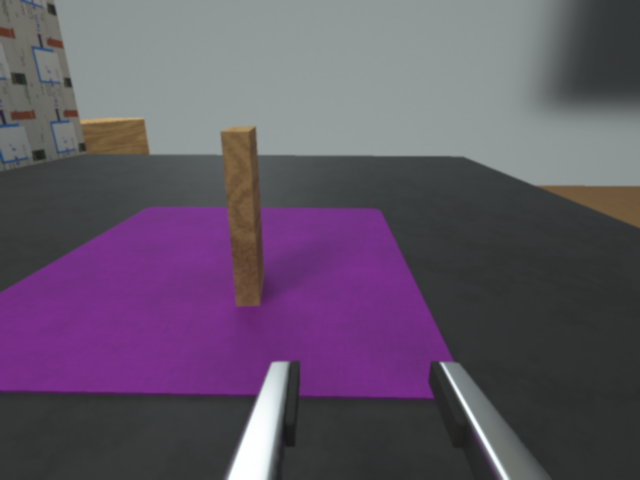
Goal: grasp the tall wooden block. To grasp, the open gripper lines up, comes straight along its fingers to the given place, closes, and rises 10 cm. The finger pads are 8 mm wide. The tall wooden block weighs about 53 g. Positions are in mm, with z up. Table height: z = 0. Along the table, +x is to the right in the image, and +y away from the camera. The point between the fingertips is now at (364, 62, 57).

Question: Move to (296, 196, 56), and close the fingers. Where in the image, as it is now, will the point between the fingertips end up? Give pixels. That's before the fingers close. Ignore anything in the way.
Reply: (232, 224)

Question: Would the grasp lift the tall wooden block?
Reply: Yes

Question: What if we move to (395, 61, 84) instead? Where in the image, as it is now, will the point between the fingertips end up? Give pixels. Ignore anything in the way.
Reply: (491, 288)

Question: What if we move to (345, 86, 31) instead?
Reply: (303, 381)

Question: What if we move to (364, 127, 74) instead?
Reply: (349, 237)

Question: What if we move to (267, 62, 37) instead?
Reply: (44, 421)
